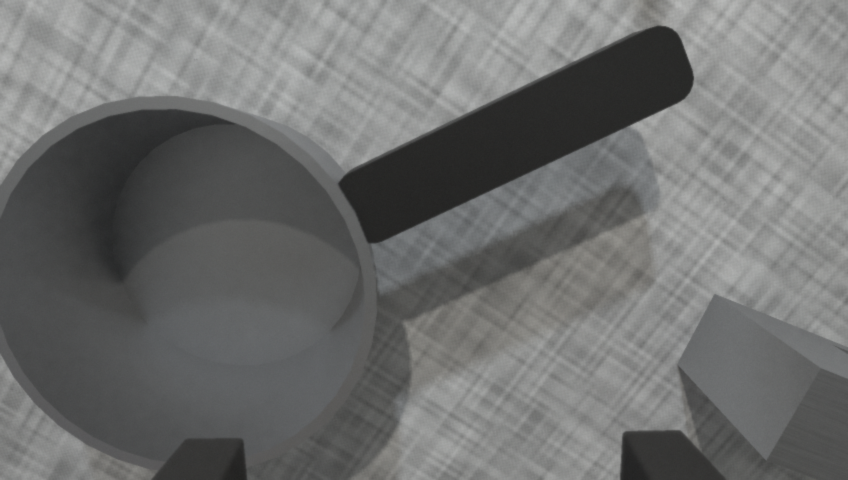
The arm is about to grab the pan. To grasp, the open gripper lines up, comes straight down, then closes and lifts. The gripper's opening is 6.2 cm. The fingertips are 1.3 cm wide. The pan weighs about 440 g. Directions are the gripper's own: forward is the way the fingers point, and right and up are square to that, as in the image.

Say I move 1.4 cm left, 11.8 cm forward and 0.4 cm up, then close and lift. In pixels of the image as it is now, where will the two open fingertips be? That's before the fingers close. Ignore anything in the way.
(298, 264) and (477, 261)

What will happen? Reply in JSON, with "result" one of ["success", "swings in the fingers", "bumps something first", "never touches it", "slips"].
{"result": "success"}
